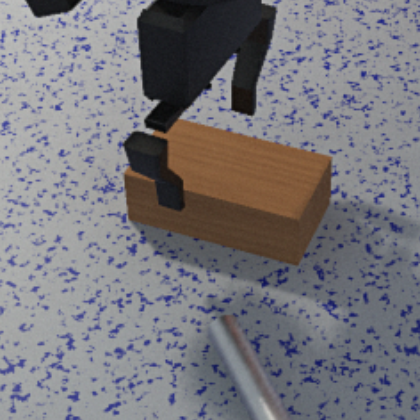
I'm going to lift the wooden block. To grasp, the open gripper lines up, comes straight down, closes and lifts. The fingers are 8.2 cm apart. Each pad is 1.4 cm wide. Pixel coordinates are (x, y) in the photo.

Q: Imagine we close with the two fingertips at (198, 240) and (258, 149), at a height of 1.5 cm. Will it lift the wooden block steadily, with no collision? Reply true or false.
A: true
